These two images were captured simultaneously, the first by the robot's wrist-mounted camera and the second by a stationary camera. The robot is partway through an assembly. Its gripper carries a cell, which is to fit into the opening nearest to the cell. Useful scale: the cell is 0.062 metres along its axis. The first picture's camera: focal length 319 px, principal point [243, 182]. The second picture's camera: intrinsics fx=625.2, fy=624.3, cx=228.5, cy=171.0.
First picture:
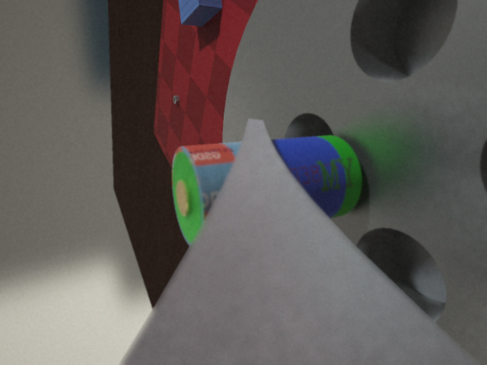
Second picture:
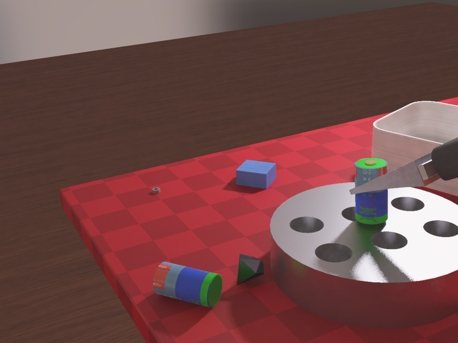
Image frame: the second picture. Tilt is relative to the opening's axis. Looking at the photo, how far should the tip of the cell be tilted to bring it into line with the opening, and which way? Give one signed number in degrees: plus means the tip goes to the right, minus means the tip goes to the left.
-3°
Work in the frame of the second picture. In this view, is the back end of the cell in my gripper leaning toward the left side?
Yes
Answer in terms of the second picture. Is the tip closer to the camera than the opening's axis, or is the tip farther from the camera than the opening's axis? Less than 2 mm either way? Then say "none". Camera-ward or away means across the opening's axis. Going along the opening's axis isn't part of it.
closer
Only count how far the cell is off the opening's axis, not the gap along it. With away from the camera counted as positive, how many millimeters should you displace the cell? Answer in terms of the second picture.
12.1 mm
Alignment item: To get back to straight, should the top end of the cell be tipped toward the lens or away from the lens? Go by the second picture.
The top end should be tipped 2° toward the lens.
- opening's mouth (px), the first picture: [307, 153]
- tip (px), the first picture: [330, 176]
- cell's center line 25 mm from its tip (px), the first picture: [279, 183]
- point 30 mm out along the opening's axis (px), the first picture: [251, 161]
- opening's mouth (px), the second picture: [358, 213]
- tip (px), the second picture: [371, 217]
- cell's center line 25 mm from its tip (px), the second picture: [371, 195]
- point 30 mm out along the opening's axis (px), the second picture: [359, 188]
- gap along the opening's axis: 2.8 mm
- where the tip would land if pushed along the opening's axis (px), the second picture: [371, 220]
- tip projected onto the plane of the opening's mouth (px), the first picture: [335, 175]
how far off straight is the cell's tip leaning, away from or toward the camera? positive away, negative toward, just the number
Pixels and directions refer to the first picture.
-4°
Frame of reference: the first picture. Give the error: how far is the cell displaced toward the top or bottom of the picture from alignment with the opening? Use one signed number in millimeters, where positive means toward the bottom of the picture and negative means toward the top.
+11.2 mm
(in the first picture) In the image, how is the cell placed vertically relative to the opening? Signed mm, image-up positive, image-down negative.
-11.2 mm
